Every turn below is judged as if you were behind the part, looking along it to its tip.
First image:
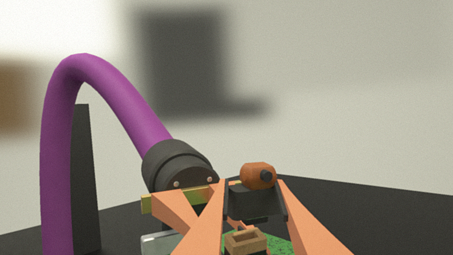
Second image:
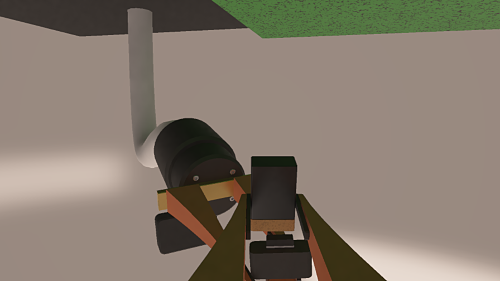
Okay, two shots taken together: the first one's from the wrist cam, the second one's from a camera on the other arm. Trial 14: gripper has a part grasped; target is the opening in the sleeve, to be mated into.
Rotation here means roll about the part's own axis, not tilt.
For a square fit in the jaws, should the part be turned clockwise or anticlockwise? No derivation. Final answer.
Clockwise
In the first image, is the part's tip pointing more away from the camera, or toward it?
Away
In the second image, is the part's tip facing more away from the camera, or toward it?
Toward
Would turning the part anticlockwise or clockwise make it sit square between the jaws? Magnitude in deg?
Clockwise, 26.8°
